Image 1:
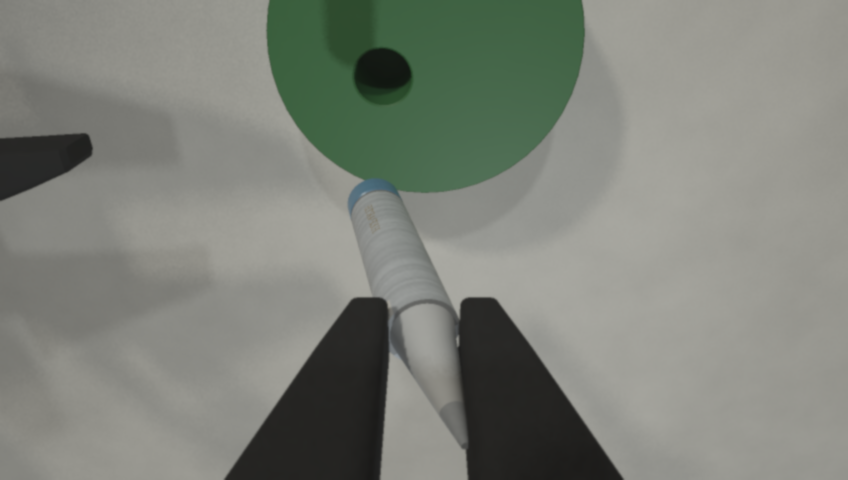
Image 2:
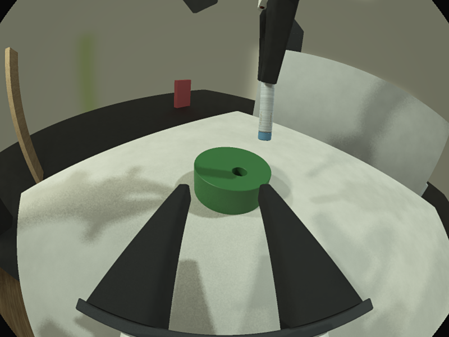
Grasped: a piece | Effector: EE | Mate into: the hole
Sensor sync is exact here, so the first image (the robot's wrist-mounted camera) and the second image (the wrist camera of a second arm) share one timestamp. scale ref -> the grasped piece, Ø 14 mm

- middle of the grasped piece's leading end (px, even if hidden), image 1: (373, 201)
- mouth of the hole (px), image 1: (382, 77)
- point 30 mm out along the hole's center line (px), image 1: (376, 113)
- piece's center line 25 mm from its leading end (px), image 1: (390, 246)
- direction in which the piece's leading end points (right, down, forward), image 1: [-0.22, -0.46, 0.86]
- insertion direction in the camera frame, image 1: [0.00, -0.54, 0.84]
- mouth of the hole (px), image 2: (239, 171)
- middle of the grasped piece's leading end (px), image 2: (264, 139)
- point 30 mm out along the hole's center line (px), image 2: (243, 148)
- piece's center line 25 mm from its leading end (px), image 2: (266, 115)
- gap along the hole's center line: 43 mm
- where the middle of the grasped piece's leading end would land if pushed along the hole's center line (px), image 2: (256, 173)
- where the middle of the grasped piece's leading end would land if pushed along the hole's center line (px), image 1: (382, 137)

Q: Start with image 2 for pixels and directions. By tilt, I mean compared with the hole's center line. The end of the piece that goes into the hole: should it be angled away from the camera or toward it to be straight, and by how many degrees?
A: Away from the camera, 12°

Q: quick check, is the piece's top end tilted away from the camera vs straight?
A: yes

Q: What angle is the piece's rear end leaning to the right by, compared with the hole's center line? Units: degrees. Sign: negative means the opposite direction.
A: -7

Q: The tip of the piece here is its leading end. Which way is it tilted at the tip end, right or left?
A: right
